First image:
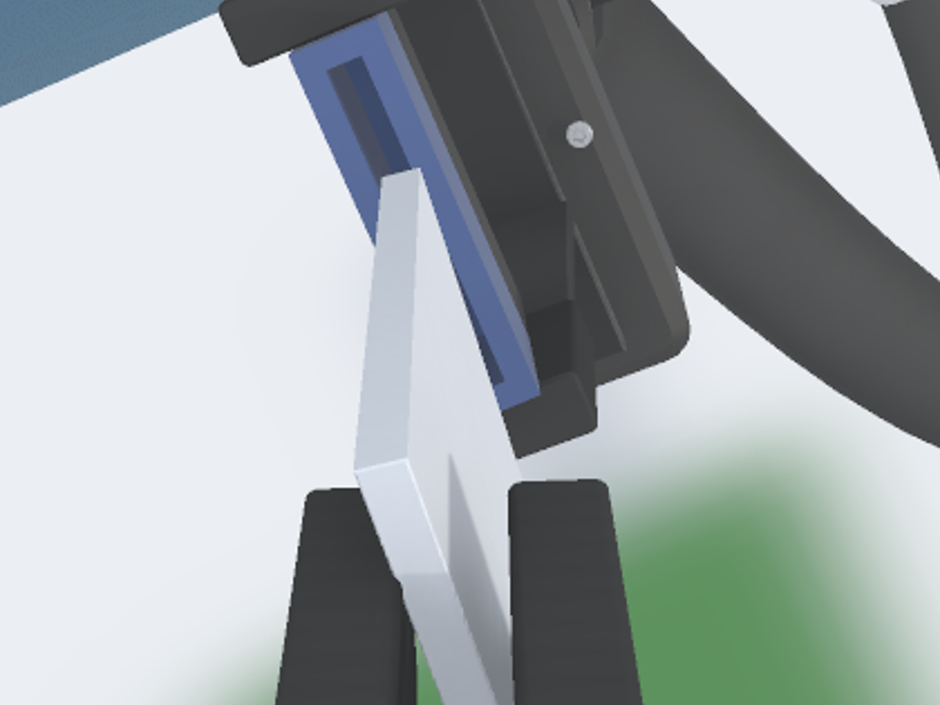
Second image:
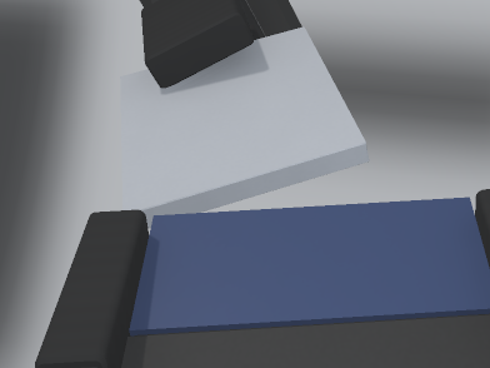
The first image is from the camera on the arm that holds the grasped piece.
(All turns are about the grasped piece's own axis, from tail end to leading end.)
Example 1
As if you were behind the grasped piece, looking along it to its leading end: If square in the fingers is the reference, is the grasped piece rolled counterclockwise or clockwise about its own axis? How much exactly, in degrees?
14° counterclockwise
